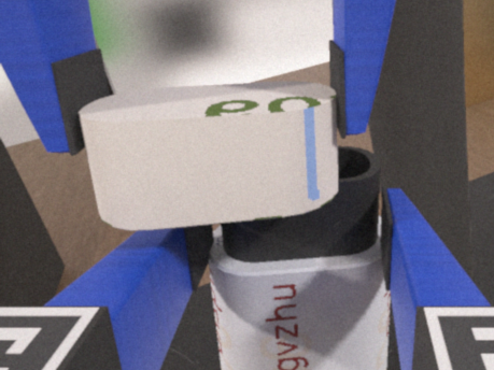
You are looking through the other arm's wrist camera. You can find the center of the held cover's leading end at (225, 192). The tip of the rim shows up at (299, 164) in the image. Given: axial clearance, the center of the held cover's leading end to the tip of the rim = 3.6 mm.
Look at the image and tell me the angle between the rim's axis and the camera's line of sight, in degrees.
64.1

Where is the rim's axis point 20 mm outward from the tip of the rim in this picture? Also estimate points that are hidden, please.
(296, 85)

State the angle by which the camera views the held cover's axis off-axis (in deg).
64.8

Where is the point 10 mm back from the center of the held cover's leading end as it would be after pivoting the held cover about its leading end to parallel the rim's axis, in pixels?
(220, 145)

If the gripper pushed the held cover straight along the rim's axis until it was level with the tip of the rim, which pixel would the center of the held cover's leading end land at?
(227, 207)

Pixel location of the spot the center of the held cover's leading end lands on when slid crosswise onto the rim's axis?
(298, 150)

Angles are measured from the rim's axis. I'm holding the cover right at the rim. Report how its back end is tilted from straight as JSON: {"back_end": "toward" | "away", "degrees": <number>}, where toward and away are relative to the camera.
{"back_end": "away", "degrees": 3.4}

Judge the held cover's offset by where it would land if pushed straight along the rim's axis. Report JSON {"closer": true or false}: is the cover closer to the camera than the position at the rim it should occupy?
{"closer": true}

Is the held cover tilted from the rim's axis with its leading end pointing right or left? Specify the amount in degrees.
0.7° right

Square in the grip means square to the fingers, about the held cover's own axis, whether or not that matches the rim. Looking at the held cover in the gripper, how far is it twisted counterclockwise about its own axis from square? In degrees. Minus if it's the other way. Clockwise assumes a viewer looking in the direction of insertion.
+1.8

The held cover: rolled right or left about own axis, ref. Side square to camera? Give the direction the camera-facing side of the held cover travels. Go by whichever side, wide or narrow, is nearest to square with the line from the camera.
Left

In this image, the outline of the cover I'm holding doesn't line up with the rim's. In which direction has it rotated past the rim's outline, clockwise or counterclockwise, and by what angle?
Counterclockwise, 1.8°.

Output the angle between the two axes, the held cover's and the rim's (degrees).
3.4
